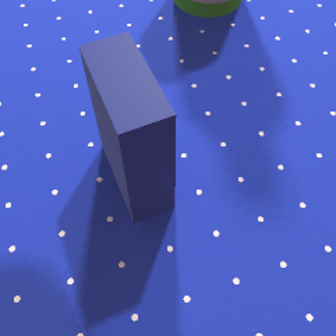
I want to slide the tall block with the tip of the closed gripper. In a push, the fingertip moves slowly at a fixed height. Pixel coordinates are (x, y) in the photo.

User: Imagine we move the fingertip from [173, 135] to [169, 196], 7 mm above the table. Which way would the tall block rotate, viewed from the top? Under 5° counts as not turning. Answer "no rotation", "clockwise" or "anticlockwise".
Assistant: clockwise

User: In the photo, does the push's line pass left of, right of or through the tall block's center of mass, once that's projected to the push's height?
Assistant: Right of it

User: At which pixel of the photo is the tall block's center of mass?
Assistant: [131, 133]
